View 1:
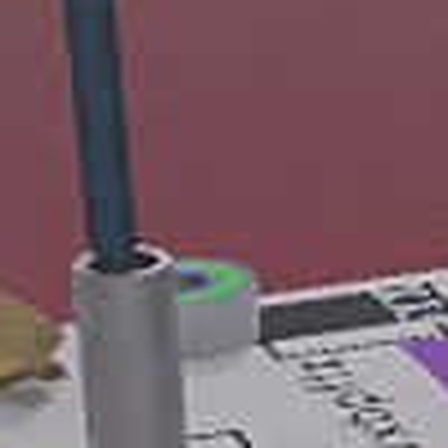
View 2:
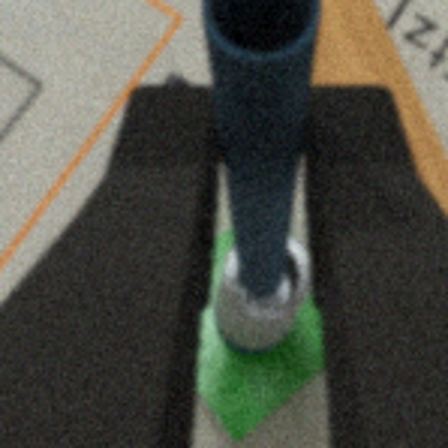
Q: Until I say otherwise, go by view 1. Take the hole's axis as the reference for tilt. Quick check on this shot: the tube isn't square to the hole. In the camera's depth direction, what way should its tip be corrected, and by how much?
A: Away from the camera, 3°

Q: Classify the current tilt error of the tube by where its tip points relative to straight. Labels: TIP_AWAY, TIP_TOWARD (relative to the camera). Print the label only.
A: TIP_TOWARD

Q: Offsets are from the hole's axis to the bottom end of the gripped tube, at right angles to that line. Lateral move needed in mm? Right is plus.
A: 1 mm

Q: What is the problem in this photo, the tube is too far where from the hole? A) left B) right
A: A

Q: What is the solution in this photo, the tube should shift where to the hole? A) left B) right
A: B
